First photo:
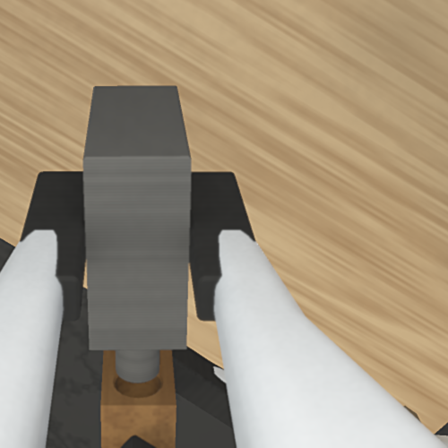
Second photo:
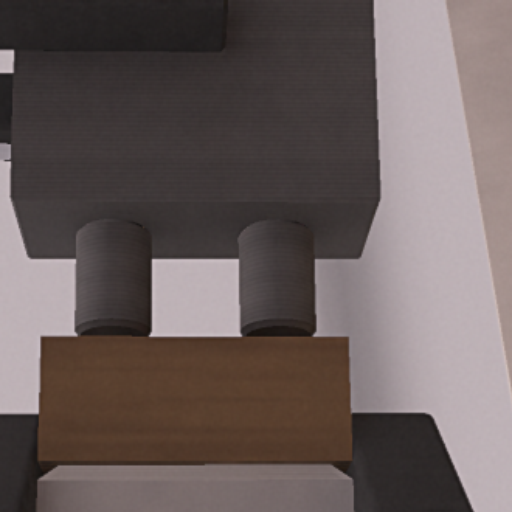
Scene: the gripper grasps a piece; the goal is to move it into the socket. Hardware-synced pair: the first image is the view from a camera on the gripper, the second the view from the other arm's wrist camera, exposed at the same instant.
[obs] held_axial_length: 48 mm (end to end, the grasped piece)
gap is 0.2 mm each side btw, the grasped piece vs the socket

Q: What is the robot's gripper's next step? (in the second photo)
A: It's lined up and straight, so slide it straight in.
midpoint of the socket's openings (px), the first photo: (137, 353)
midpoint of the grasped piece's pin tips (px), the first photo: (137, 343)
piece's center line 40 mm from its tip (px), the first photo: (136, 158)
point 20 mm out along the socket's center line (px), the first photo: (138, 266)
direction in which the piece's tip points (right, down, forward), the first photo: [0.01, 0.92, 0.40]
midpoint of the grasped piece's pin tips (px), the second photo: (195, 336)
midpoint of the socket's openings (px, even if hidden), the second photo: (194, 356)
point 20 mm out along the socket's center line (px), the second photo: (193, 183)
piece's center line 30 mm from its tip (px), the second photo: (194, 83)
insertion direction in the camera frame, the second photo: [0.01, 0.98, -0.22]
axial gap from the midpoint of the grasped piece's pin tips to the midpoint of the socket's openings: 2.3 mm
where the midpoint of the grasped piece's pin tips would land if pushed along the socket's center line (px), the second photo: (195, 356)
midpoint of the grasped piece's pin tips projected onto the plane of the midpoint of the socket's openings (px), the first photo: (137, 353)
